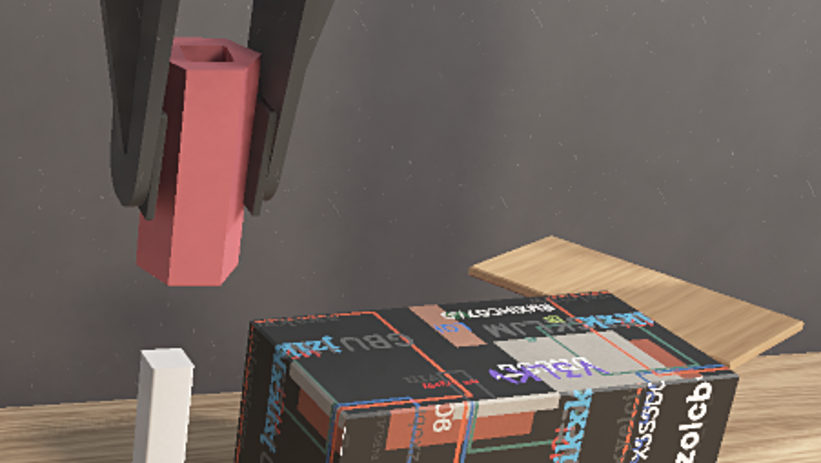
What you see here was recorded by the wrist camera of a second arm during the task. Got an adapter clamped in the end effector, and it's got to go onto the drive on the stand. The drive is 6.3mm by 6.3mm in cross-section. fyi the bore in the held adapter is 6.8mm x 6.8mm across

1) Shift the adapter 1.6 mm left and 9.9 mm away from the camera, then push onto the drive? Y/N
No. That move goes the wrong way. Swing the adapter's top 5.1° away from the camera, pivoting on its lower end. Roll it 8.9° counterclockwise, as seen from its top. Move the adapter 1.6 mm left and 9.9 mm toward the camera. Then slide it straight on.
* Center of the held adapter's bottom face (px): (186, 265)
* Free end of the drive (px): (167, 358)
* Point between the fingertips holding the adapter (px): (188, 196)
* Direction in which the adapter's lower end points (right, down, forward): [-0.05, 0.87, 0.50]
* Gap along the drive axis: 10.9 mm
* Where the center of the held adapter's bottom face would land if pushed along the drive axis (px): (180, 331)
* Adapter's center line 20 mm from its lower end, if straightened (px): (198, 138)
